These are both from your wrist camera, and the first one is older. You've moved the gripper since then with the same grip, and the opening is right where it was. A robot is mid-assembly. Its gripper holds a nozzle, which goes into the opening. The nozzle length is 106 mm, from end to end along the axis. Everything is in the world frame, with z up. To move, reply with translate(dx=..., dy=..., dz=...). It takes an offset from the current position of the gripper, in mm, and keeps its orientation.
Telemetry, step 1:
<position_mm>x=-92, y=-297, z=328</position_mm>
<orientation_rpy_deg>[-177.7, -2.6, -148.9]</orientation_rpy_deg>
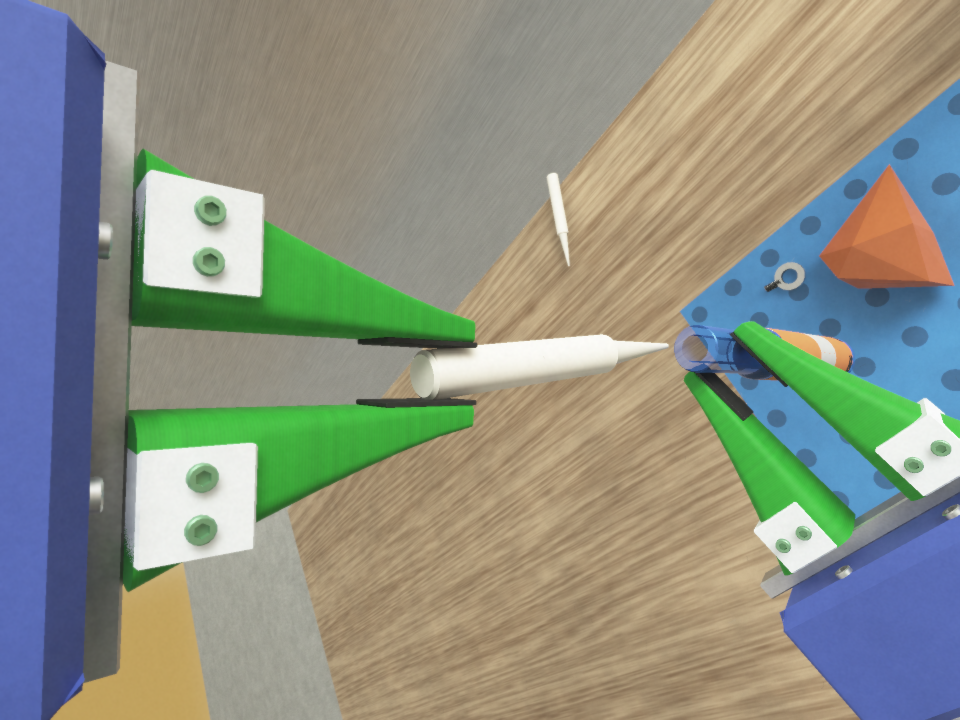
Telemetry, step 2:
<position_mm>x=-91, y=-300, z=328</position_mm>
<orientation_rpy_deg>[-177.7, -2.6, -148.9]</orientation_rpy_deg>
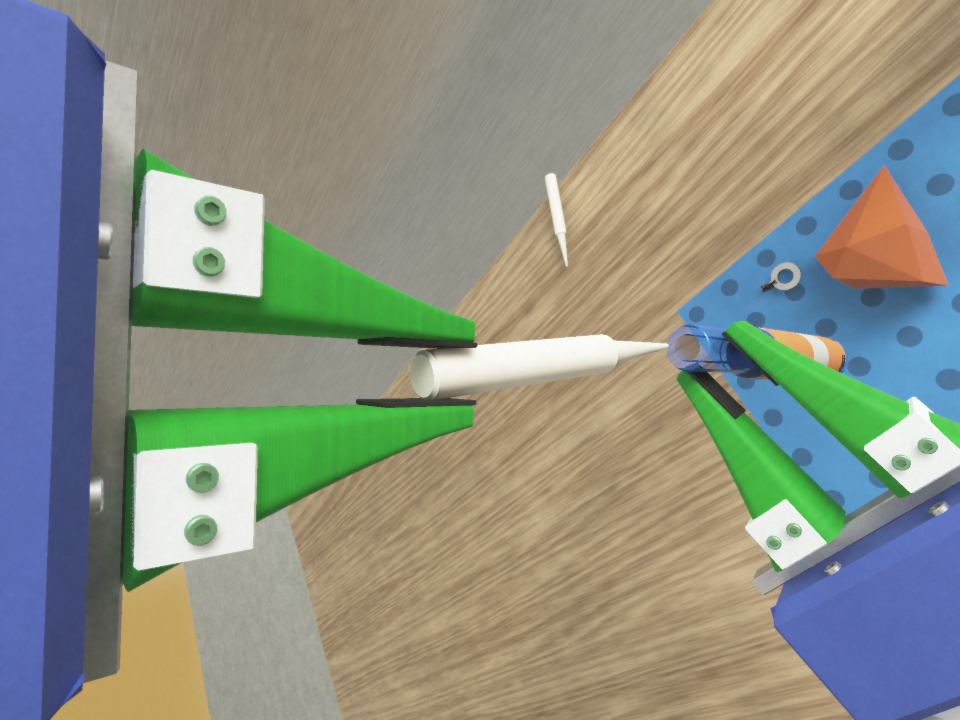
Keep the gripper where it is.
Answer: translate(dx=0, dy=0, dz=0)
